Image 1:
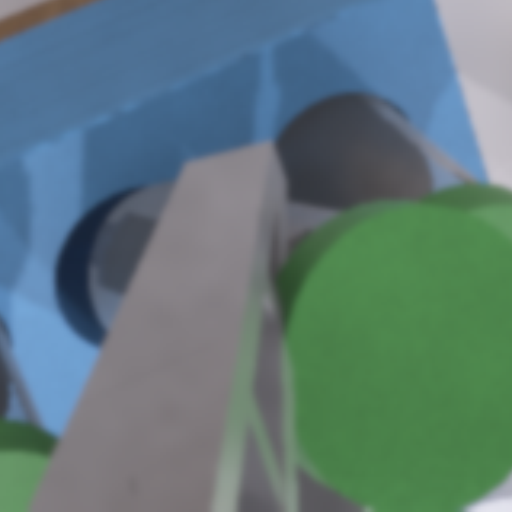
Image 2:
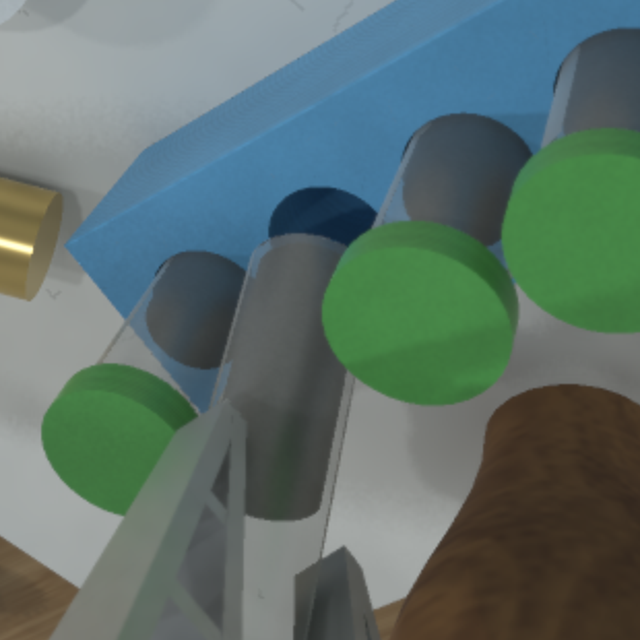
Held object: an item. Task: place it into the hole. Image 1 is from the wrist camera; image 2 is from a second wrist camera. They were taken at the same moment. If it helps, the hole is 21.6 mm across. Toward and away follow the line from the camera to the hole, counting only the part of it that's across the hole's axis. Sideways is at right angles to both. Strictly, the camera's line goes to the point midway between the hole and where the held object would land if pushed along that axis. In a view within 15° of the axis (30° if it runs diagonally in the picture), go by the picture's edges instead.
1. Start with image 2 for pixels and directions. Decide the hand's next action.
Swing the item's tail end 11 degrees left and 15 degrees closer to the camera, pivoting on its leading end. Move the item 0.6 mm right and 3.0 mm closer to the camera. Then guide it straight in.
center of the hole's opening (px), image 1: (140, 269)
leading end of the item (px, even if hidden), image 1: (171, 269)
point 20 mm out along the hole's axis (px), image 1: (188, 345)
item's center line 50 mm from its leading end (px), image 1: (324, 323)
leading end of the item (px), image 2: (312, 269)
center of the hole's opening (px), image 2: (330, 242)
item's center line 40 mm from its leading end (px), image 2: (260, 491)
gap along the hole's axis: 4.8 mm
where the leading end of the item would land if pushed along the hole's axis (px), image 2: (320, 253)
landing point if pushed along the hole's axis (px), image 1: (159, 252)
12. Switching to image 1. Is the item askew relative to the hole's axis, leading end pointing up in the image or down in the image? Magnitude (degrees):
down, 18 degrees
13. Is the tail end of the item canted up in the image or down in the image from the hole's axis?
up
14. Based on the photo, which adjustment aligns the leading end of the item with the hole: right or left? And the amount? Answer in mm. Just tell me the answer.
left, 2.4 mm
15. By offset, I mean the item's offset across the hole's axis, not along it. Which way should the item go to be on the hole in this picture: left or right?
left
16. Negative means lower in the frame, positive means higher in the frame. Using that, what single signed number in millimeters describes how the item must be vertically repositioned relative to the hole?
-1.9 mm
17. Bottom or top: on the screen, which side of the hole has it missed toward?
top
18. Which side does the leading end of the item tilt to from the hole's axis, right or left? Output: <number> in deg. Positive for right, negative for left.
-1
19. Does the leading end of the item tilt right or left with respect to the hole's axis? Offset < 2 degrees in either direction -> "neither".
neither
